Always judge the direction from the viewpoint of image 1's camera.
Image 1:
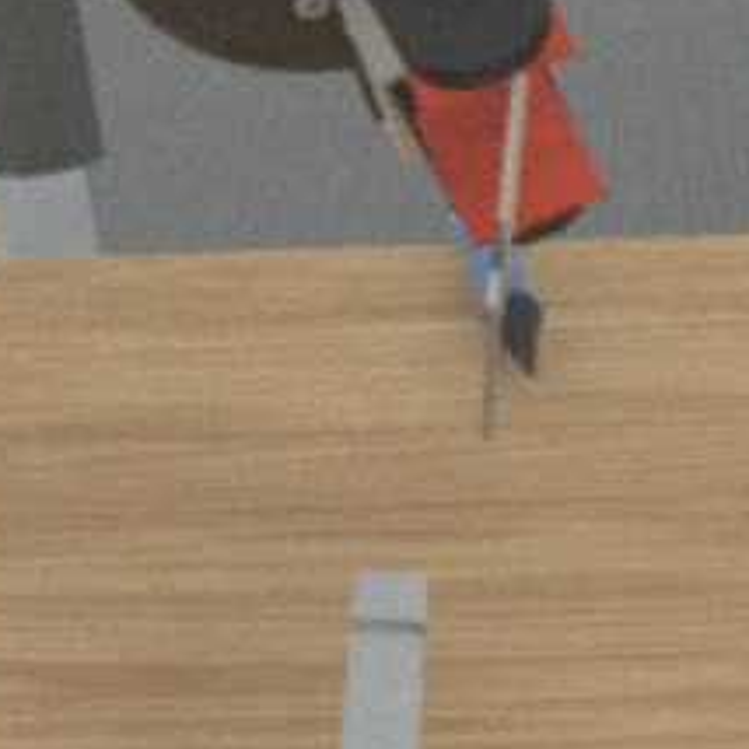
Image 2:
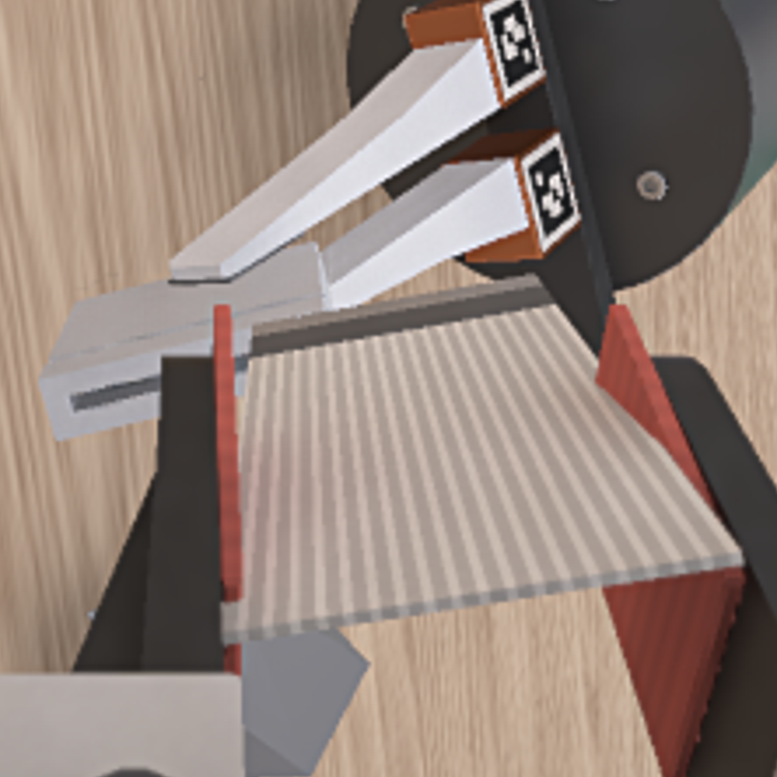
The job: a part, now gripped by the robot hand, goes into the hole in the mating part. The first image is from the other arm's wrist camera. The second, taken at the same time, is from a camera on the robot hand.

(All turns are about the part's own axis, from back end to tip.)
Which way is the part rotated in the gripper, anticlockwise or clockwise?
clockwise
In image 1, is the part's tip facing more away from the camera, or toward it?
toward
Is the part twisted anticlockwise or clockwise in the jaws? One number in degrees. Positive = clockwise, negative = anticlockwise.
12
